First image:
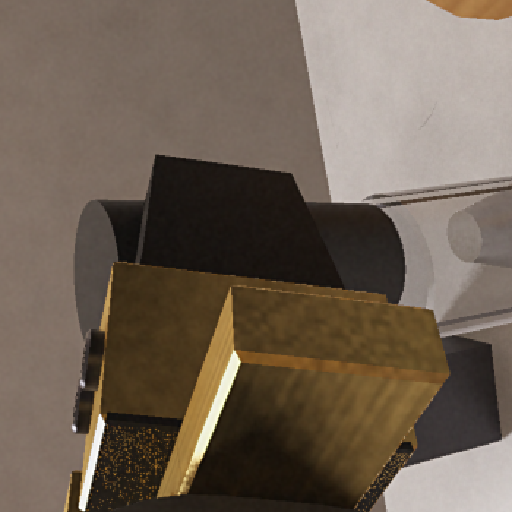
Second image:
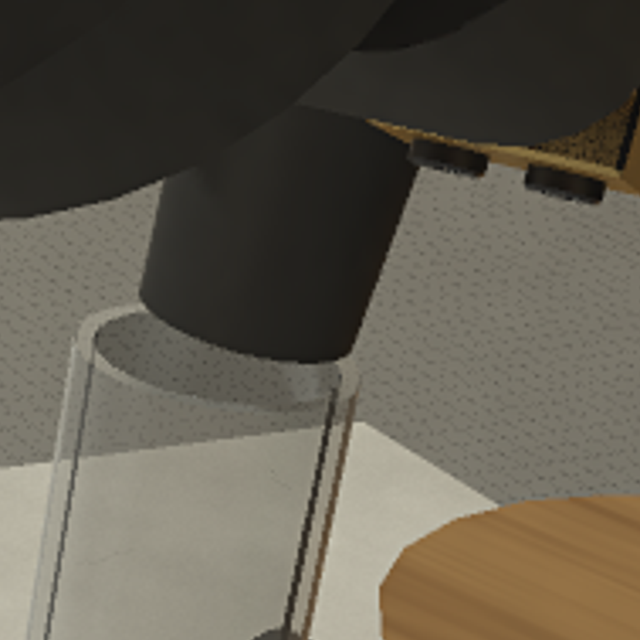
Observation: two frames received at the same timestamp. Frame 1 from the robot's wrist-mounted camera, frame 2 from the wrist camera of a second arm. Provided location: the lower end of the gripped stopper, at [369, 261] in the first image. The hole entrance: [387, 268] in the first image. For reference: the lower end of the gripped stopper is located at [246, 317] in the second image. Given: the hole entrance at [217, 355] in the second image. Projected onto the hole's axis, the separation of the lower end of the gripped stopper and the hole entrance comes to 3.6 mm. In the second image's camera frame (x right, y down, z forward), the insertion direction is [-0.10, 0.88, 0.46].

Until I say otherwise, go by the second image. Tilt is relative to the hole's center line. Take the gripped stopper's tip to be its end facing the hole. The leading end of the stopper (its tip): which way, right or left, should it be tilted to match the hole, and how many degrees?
Right, 5°
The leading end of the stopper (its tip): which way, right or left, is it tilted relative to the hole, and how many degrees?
Left, 5°
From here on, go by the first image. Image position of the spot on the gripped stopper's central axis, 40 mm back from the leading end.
[126, 277]
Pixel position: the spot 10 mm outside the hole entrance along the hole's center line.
[332, 278]
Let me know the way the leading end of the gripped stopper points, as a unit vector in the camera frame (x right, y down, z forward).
[0.92, 0.00, 0.39]
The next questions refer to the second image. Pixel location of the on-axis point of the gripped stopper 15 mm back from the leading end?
[296, 145]
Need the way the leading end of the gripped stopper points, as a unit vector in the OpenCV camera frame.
[-0.20, 0.87, 0.45]
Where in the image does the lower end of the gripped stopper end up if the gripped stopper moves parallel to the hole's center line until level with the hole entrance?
[238, 358]
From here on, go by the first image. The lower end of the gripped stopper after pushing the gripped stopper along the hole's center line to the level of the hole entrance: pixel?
[388, 258]
